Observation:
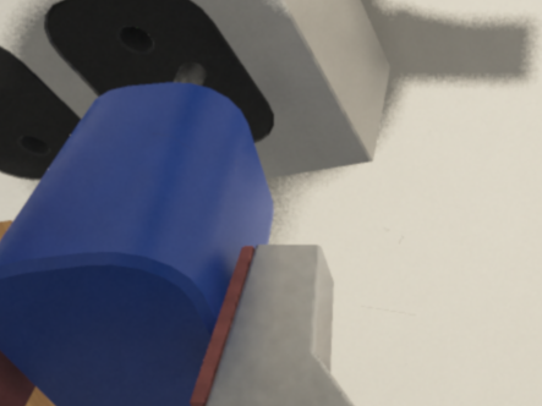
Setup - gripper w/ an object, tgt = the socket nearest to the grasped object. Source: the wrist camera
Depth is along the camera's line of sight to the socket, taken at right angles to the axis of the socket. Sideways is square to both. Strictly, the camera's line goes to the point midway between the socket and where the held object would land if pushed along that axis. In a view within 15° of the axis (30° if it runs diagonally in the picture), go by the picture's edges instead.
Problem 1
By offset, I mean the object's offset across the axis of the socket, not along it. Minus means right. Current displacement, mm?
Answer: -9 mm

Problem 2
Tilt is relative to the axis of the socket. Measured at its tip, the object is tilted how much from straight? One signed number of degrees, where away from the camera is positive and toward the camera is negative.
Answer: +11°

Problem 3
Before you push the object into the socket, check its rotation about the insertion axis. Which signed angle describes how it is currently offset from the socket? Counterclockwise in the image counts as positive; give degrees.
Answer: -14°

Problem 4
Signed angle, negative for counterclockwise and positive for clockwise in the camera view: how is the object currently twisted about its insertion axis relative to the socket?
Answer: 14°

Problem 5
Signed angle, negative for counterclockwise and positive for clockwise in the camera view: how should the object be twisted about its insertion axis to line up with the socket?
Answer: -14°

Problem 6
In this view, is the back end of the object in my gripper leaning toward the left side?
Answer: No

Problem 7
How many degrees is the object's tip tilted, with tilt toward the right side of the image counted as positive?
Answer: -3°
